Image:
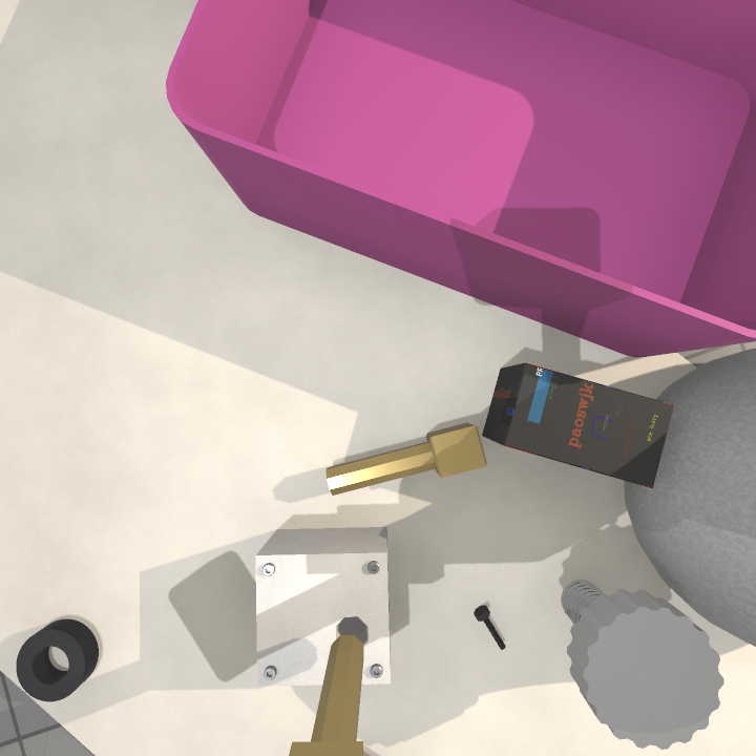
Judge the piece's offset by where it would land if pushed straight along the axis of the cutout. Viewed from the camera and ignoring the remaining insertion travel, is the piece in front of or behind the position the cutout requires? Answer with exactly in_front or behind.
behind
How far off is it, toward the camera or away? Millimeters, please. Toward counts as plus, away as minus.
-0.9 mm
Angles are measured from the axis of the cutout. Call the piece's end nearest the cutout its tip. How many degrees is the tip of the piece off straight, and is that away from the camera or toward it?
3°, toward the camera
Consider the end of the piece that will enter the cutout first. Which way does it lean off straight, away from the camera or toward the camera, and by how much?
Toward the camera, 3°
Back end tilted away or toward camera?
away
